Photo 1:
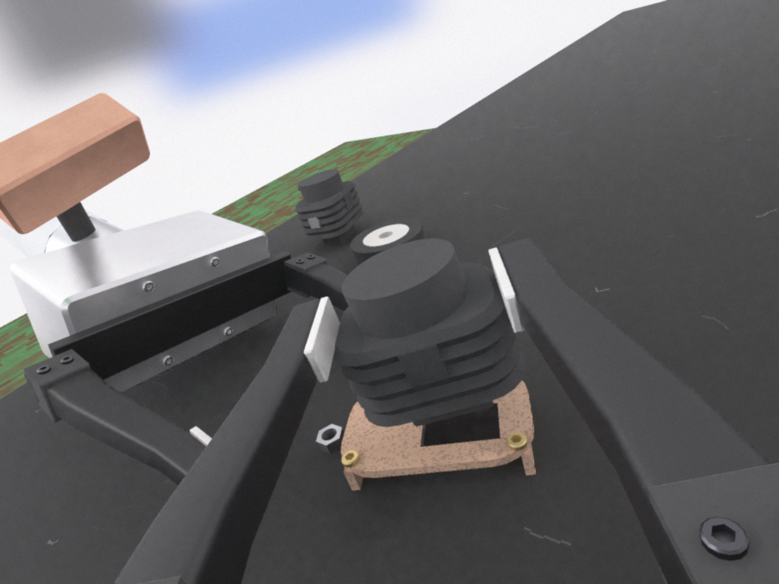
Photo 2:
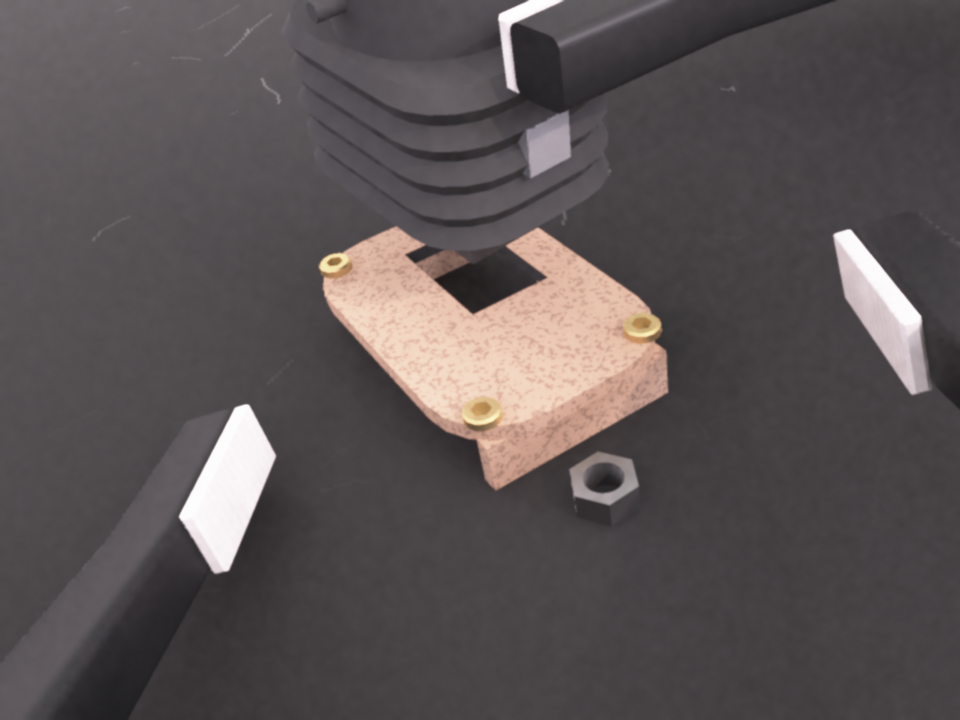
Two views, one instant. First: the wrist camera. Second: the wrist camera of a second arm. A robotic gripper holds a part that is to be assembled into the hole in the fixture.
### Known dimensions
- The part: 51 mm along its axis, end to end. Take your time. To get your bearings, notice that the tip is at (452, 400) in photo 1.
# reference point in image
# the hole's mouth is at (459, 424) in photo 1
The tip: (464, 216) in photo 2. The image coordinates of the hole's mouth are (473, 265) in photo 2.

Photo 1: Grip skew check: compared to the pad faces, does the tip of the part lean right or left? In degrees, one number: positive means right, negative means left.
2
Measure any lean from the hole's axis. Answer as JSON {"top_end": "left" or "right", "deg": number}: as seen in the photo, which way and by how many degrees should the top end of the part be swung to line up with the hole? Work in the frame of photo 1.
{"top_end": "right", "deg": 5}
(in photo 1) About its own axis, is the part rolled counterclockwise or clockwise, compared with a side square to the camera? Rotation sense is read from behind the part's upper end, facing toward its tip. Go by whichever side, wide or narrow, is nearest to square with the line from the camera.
clockwise
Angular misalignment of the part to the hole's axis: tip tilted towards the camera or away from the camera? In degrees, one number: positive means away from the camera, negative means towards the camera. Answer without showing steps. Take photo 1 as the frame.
-1
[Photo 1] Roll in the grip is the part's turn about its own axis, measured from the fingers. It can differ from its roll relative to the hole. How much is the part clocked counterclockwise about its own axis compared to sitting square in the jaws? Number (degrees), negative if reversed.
0
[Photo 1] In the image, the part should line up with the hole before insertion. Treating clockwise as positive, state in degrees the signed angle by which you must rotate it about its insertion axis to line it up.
+6°
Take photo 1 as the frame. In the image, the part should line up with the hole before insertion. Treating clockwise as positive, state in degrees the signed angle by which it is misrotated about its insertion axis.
-6°
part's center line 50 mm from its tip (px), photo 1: (397, 270)
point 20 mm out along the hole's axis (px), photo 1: (445, 378)
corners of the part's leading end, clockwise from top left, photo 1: (416, 395), (485, 376), (492, 406), (417, 426)
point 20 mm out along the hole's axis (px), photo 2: (455, 171)
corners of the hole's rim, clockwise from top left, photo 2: (404, 254), (474, 222), (548, 277), (472, 314)
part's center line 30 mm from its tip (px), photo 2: (442, 61)
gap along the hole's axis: 10.8 mm
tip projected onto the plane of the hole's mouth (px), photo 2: (474, 265)
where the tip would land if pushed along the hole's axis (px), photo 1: (459, 424)
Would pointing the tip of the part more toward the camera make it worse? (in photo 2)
No
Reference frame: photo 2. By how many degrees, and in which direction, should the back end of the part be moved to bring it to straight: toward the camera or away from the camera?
4°, away from the camera
